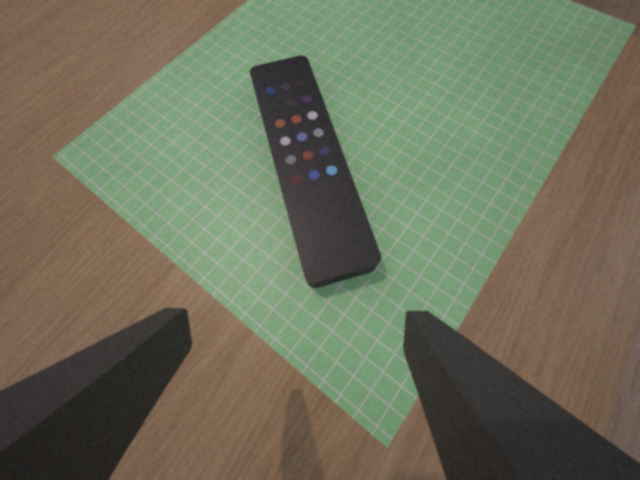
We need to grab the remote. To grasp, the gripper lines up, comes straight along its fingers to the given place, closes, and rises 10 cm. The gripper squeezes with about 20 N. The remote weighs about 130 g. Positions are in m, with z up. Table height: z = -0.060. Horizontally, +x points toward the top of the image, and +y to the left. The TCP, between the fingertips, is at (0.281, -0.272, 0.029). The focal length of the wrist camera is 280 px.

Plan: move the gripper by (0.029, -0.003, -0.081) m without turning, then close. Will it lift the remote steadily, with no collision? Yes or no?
No
